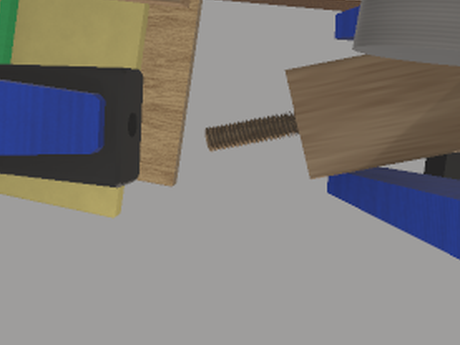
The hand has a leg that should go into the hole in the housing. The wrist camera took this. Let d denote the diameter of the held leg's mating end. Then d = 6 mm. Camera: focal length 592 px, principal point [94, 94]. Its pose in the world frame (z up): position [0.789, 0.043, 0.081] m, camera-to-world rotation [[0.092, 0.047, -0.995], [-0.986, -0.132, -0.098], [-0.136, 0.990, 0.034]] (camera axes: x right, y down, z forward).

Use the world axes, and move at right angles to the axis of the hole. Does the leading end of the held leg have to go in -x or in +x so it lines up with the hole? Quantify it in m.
-x, 0.0219 m

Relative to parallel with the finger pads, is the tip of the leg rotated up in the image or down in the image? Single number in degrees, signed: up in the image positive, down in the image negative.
-15.0

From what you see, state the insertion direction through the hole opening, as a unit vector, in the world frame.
[-0.50, 0.86, 0.09]

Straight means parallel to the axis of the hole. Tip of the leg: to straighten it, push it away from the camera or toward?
Away

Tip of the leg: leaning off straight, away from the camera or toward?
Toward

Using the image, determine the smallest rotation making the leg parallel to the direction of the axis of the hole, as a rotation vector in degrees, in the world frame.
[-13, -8, 4]

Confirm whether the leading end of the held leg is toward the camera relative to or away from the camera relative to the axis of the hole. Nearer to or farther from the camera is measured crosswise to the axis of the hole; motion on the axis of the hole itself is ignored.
toward

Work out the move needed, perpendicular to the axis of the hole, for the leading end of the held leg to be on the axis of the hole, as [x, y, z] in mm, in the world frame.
[-21.9, -12.5, -1.1]

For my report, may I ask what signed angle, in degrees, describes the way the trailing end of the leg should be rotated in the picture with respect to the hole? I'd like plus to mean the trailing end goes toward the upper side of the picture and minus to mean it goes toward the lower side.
-15.3°

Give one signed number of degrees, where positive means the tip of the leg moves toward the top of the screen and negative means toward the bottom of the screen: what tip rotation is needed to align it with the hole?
15.3

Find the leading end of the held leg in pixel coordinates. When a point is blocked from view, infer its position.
[208, 139]

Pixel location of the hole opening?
[132, 124]

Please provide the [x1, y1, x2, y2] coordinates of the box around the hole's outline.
[127, 111, 137, 137]

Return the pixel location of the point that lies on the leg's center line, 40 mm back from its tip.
[394, 104]

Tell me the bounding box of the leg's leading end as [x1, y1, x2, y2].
[204, 127, 211, 152]

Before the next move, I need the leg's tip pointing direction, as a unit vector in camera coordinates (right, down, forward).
[-0.91, 0.21, 0.34]

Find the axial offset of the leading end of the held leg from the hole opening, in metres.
0.0285 m

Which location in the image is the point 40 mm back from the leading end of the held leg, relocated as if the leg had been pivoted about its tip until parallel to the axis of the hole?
[400, 155]

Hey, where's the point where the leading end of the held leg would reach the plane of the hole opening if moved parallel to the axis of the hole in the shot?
[97, 131]
